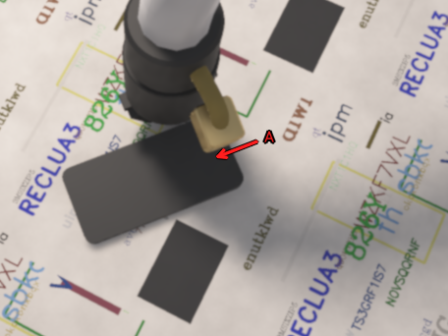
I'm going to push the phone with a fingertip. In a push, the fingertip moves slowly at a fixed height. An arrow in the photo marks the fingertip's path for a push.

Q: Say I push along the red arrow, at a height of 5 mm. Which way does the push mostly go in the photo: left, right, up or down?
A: left

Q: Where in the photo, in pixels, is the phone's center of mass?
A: [152, 178]

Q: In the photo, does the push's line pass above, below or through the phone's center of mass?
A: Through it

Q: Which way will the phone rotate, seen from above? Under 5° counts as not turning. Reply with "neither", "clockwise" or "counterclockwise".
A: neither
